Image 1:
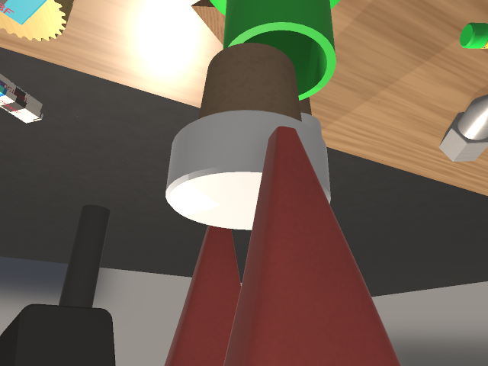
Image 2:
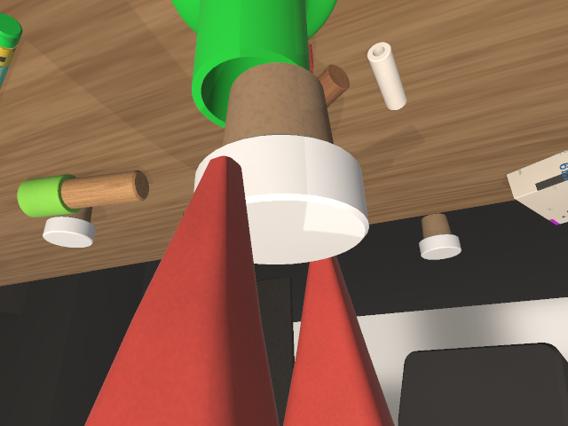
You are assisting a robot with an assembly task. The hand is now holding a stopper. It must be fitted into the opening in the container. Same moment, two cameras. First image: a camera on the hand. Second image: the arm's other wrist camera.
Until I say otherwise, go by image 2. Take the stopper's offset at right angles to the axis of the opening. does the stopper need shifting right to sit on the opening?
no
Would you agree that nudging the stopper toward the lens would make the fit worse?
Yes
